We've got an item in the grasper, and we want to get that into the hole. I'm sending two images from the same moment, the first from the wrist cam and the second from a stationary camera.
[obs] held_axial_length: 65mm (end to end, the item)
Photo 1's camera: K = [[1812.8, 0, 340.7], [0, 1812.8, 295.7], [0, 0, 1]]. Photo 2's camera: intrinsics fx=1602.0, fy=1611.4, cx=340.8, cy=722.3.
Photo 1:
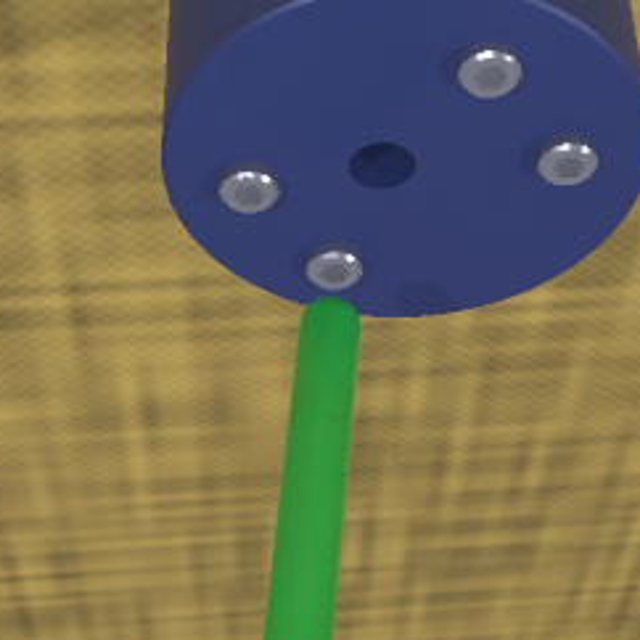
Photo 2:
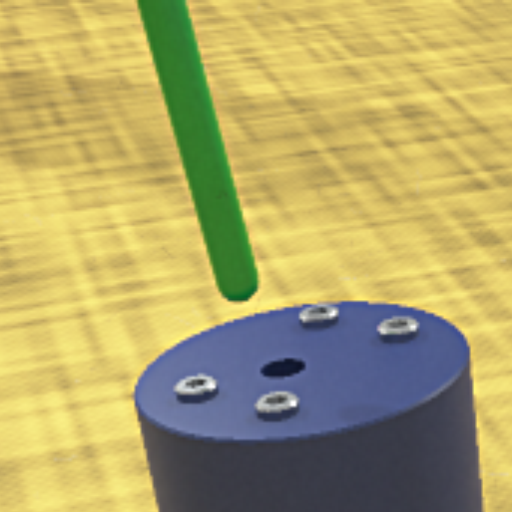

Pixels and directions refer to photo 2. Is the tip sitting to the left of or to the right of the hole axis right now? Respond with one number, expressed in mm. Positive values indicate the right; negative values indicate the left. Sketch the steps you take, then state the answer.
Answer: Tip at (243, 300), hole at (283, 368)
Gap along the axis ≈ 11.5 mm
Pushed straight in, it lands at (258, 390)
Its miss has a component of 27.9 px to the left
Scale that way ≈ 7.99 px/mm
Offset = 27.9 / 7.99 = 3.5 mm
Answer: -3.5
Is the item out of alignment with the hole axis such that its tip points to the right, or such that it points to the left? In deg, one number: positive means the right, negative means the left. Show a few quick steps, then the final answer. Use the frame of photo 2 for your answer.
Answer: Tip at (243, 300)
30 mm back along its center line: (172, 41)
If it were straight, that would be at (198, 34)
The difference has a component of 26.6 px to the left
At about 9.19 px/mm, that's 26.6 / 9.19 = 2.9 mm
Its rear end leans asin(2.9 / 30) = 6° that way, so its tip points to the right
Answer: 6
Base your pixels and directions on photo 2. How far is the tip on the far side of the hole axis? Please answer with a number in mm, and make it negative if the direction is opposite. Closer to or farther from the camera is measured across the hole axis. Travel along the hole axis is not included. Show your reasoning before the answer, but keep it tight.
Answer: Photo 2: tip at (243, 300), hole at (283, 368)
Photo 1: tip at (332, 303), hole at (382, 166)
Let g be the gap along the axis, d the offset away from photo 2's camera, and s the offset to the right in photo 2
s ≈ -3.5 mm
In photo 2 it looks 8.5 mm out along the axis: 0.93 g + 0.37 d = 8.5
In photo 1 it looks 11.5 mm out along the axis: 0.73 g - 0.66 d + 0.17 s = 11.5
Solving: g = 11.4 mm, d = -5.7 mm
Answer: -5.7
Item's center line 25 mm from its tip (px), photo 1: (306, 557)
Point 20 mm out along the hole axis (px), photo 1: (391, 348)
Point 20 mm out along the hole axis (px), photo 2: (257, 210)
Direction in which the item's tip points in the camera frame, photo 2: [0.22, 0.78, 0.58]
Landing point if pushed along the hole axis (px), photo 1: (330, 203)
